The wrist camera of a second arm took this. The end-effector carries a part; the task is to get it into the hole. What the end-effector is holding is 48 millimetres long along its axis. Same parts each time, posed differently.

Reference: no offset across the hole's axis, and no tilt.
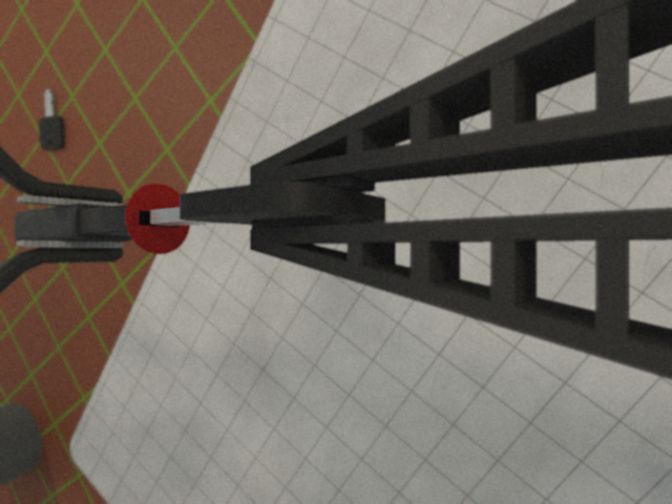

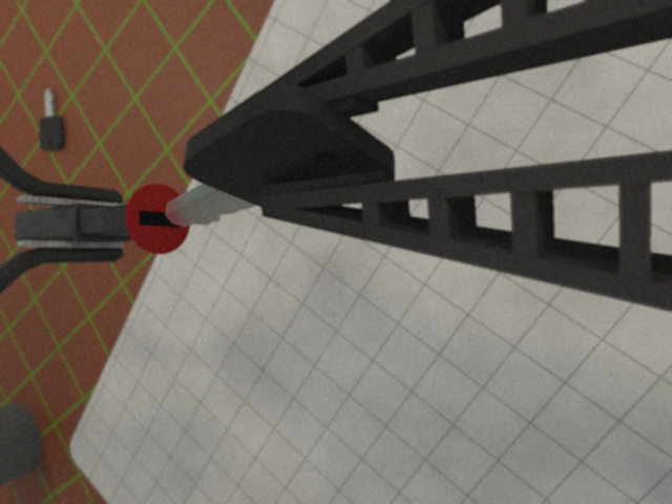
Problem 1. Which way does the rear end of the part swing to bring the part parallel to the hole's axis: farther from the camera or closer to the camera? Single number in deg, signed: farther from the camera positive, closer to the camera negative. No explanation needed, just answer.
3
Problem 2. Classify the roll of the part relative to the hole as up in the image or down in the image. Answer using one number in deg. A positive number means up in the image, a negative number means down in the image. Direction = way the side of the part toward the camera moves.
15
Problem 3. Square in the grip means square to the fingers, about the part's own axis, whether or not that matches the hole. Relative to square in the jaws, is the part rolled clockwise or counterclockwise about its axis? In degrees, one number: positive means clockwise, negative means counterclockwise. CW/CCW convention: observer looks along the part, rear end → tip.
27
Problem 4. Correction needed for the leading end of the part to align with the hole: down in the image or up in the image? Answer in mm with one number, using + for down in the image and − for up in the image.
-0.3
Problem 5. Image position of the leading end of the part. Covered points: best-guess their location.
(178, 219)
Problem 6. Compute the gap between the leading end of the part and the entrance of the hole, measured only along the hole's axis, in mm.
3.2 mm

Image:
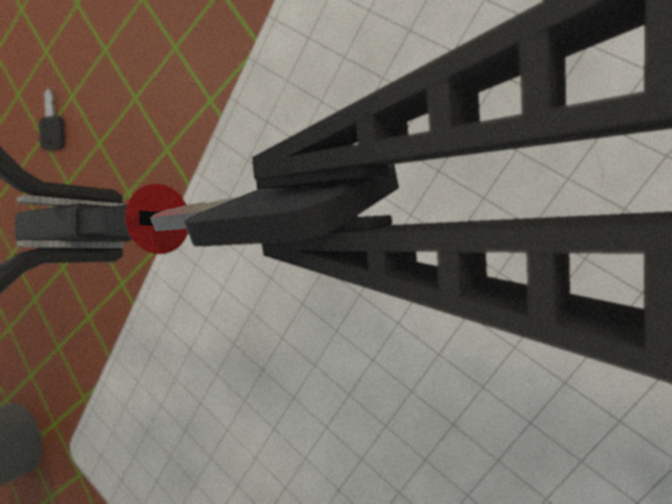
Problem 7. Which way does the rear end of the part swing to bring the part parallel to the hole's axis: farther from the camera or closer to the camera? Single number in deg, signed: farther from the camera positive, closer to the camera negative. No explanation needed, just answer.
0
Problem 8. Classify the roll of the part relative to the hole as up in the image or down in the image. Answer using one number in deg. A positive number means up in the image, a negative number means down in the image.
-22
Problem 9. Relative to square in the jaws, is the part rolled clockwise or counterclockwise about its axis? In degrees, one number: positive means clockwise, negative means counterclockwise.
-13
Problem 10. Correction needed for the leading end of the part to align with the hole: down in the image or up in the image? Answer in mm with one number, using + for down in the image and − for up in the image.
0.2
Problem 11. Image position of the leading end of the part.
(163, 218)
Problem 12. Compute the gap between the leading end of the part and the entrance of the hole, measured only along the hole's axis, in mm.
4.3 mm

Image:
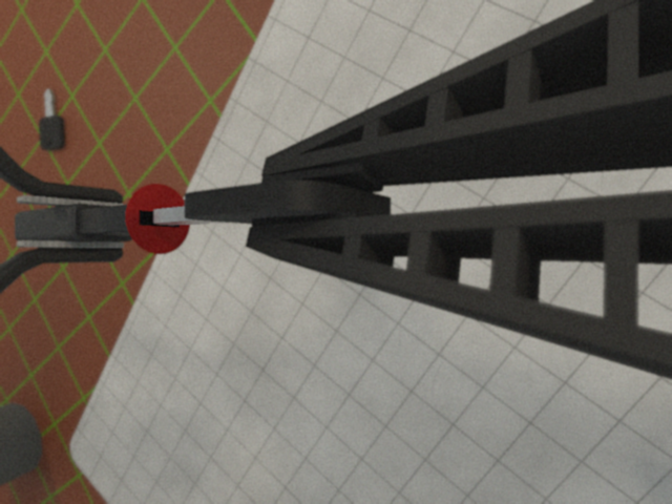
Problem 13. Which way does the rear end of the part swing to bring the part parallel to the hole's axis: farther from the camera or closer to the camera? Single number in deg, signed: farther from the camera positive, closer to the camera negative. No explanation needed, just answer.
0
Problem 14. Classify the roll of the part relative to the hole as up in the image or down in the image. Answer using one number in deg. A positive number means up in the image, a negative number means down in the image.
0
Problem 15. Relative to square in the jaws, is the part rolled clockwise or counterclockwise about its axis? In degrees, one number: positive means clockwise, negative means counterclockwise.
-17
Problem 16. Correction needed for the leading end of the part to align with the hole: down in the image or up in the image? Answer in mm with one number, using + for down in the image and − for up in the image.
0.1
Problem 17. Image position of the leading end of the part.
(164, 218)
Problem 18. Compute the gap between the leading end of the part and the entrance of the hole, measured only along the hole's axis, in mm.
1.5 mm

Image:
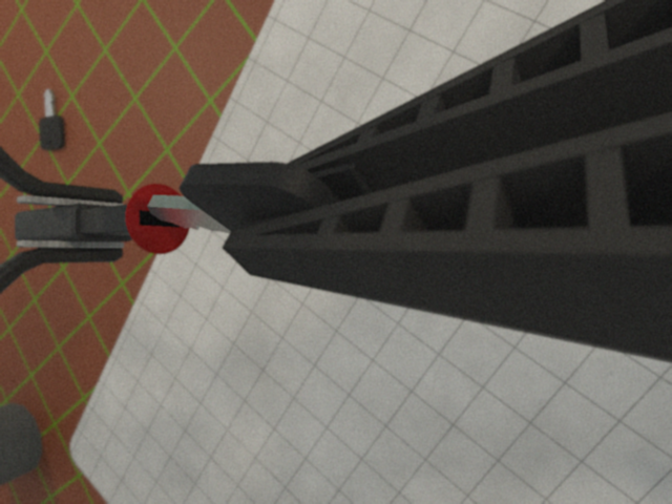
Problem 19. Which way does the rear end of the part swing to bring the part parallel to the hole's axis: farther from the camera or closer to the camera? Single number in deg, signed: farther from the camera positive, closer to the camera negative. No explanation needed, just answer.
1
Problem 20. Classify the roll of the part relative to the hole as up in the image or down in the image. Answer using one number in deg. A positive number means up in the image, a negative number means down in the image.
27
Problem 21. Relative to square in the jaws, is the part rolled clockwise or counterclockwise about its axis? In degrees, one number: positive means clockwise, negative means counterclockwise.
-13
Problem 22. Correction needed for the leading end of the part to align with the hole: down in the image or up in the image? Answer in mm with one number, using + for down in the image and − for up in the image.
1.6
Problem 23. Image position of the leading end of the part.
(159, 211)
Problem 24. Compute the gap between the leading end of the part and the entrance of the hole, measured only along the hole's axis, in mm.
0.3 mm

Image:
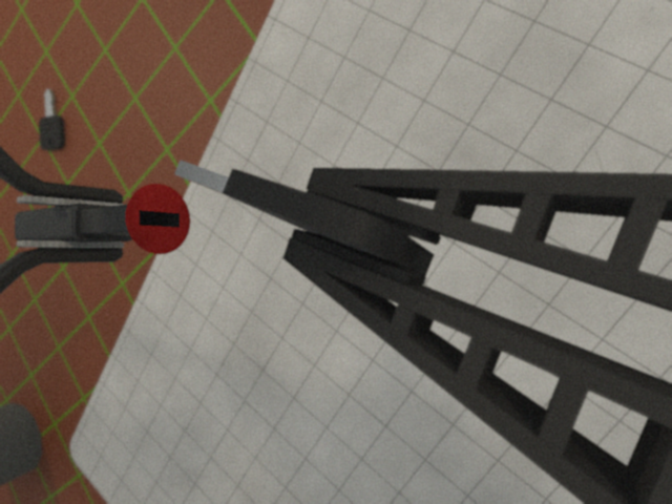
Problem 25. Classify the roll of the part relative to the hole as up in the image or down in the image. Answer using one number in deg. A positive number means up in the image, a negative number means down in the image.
12
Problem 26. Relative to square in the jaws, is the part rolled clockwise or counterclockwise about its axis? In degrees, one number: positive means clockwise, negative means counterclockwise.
6
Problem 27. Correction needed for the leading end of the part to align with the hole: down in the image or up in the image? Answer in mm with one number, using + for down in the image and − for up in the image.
8.5
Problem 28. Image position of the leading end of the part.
(185, 171)
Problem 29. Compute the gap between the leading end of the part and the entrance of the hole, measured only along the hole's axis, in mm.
12.1 mm

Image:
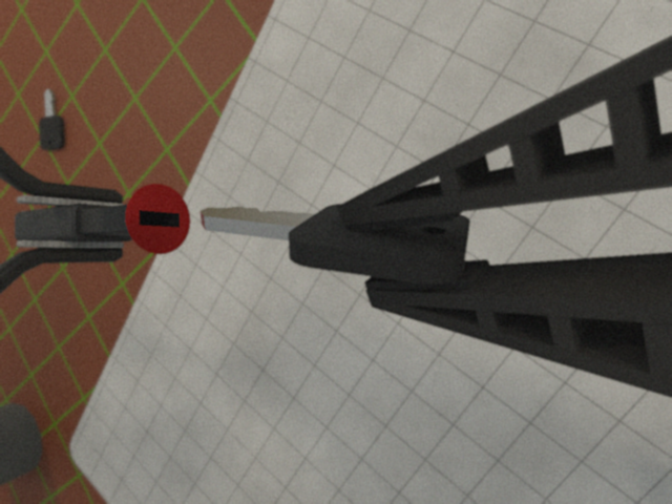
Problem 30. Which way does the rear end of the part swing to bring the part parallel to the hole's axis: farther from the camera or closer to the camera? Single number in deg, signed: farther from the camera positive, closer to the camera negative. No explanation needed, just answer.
-17
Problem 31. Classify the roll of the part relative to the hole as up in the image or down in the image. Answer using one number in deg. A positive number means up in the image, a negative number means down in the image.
-18
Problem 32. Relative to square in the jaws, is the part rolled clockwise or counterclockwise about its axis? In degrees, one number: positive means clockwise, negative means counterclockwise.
2
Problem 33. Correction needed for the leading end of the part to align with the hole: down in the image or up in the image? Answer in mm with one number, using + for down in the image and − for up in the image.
0.0
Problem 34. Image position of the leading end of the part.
(204, 215)
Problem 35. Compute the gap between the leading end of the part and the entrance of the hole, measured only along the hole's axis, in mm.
14.6 mm

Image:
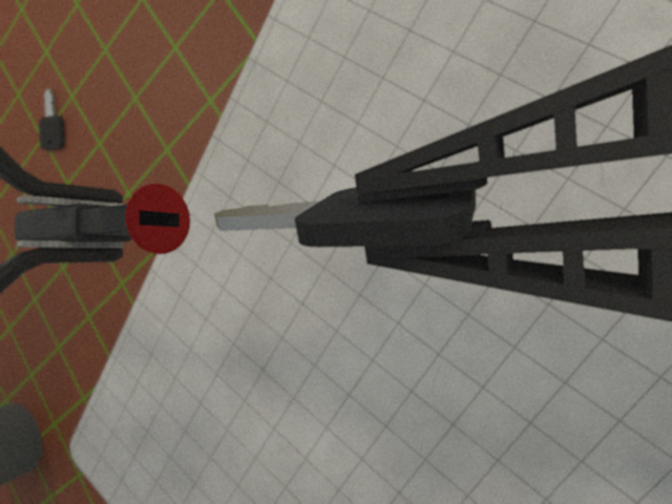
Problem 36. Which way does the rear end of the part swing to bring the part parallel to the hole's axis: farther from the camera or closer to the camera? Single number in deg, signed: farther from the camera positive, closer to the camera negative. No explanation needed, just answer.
-13
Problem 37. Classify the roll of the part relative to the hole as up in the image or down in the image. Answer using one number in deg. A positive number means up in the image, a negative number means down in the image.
-20
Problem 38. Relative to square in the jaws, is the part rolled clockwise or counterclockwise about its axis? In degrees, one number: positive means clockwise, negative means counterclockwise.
-8
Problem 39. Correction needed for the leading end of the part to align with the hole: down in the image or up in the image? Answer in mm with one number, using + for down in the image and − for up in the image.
-0.7
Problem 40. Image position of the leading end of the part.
(219, 218)
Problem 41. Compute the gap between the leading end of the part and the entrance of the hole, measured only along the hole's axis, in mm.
14.1 mm
